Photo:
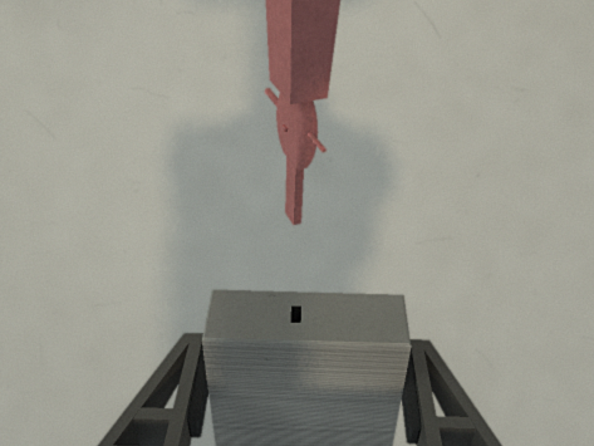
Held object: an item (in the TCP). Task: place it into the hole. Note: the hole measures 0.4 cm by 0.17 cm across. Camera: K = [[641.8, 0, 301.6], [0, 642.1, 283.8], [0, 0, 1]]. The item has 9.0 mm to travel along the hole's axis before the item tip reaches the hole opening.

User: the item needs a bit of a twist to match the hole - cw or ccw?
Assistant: cw

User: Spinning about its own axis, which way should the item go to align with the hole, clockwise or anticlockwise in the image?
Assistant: It should go clockwise.

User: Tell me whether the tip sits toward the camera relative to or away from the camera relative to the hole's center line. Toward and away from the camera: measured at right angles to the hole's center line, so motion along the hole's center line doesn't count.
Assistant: away

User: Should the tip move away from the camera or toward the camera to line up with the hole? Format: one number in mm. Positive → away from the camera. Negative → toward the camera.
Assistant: -14

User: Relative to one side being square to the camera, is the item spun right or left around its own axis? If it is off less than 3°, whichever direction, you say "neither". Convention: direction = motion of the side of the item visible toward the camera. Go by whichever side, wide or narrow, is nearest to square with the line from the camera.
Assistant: right

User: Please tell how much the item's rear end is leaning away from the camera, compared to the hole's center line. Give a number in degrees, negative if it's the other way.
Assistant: -1

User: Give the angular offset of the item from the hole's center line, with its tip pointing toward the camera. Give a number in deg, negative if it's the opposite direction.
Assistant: -1
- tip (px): (293, 218)
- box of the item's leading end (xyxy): [285, 211, 301, 225]
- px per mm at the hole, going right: 6.1
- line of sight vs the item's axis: 53°
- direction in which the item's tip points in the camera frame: [-0.04, 0.73, 0.68]
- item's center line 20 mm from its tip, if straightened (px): (293, 110)
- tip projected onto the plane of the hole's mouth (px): (292, 259)
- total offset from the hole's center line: 14 mm
